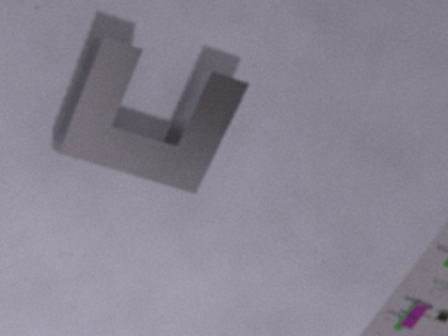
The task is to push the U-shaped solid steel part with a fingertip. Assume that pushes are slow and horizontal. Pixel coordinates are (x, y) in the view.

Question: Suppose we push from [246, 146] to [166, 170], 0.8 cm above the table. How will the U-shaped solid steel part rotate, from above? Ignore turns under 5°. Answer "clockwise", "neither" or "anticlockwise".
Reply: clockwise
